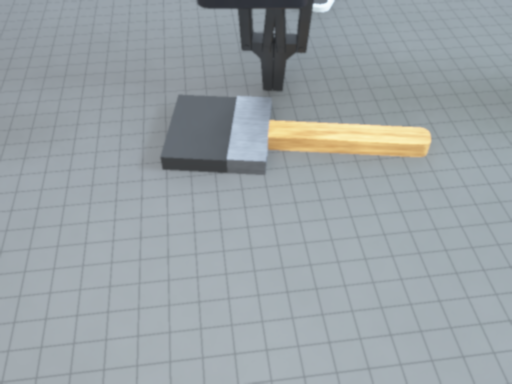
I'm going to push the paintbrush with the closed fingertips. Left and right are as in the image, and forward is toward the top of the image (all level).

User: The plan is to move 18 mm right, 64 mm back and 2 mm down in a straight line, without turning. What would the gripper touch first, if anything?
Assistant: The paintbrush
